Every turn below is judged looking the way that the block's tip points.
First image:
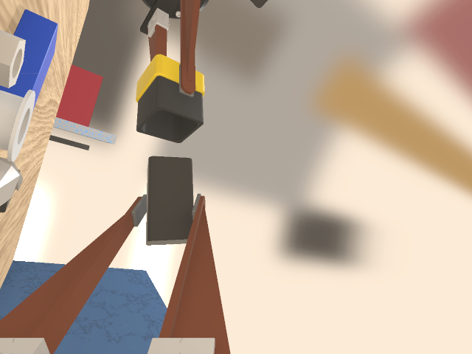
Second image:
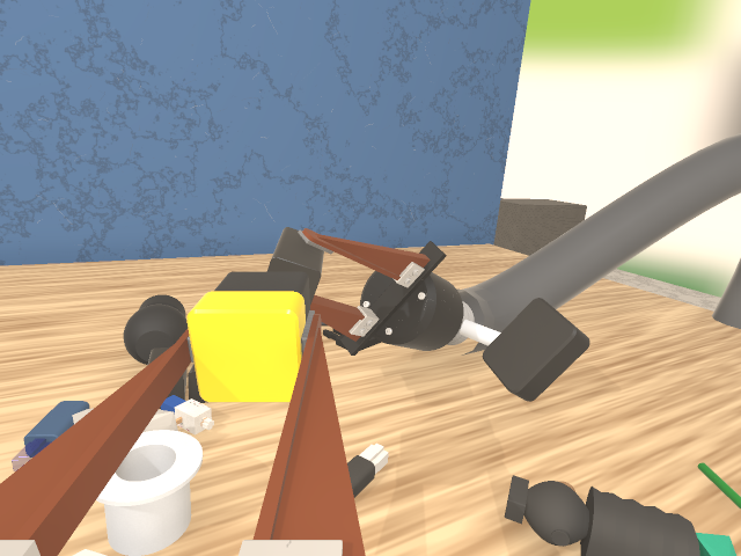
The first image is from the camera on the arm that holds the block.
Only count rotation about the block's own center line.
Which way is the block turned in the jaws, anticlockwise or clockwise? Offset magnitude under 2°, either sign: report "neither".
Clockwise
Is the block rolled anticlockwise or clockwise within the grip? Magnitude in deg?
20° clockwise
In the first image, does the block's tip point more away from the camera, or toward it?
Away
